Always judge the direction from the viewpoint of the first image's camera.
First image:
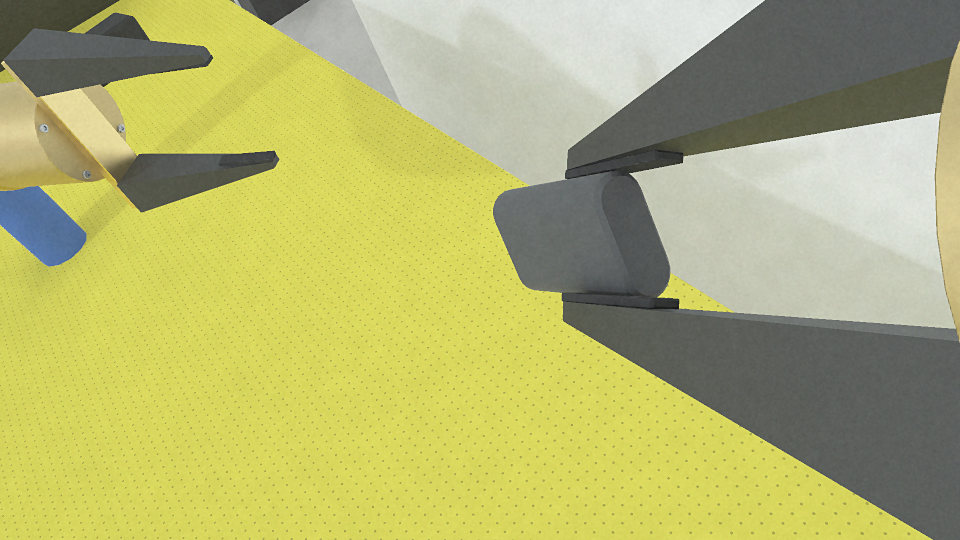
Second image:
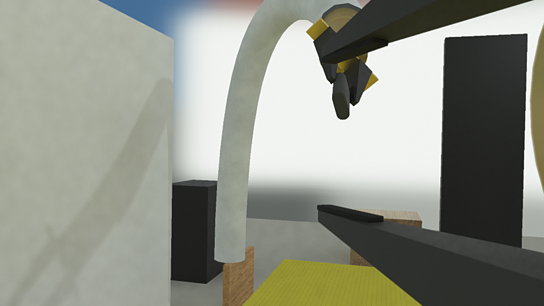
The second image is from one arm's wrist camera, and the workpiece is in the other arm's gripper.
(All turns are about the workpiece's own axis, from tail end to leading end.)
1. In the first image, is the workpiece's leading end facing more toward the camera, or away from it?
Away

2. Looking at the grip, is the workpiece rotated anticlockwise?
Yes
